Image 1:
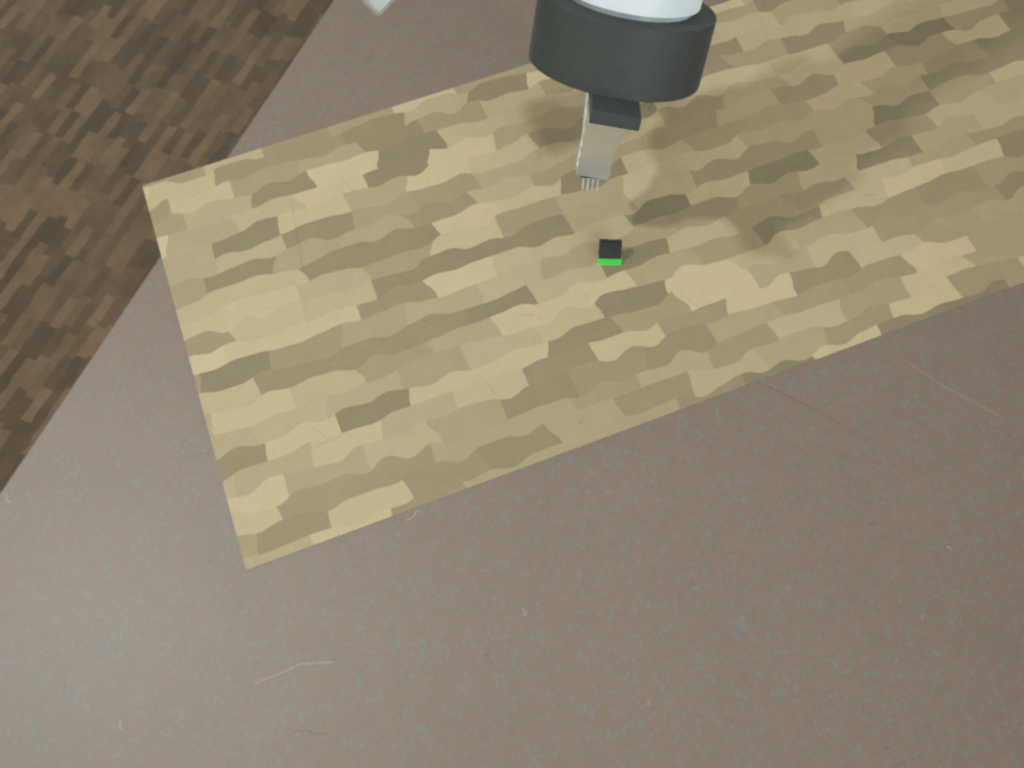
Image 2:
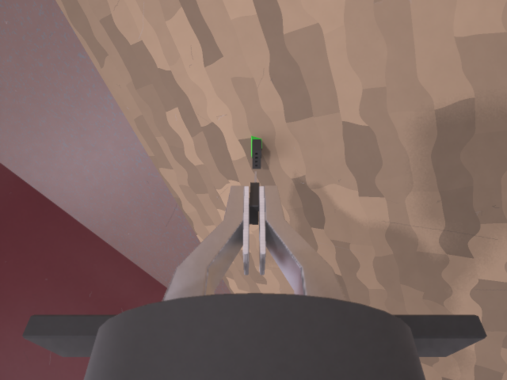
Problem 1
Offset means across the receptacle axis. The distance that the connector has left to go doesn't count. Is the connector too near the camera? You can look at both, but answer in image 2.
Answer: Yes
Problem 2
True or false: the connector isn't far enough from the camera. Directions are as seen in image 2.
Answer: True
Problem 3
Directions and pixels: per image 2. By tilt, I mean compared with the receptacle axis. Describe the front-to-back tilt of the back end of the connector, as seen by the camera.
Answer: Leaning away from the camera
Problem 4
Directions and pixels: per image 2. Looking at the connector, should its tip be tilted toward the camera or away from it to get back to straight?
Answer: away
